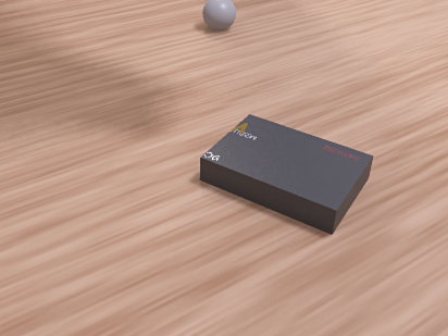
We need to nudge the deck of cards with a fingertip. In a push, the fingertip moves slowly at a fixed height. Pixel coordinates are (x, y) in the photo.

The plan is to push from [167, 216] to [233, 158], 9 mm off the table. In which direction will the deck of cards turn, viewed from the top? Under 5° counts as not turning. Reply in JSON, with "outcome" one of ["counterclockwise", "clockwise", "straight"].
{"outcome": "clockwise"}
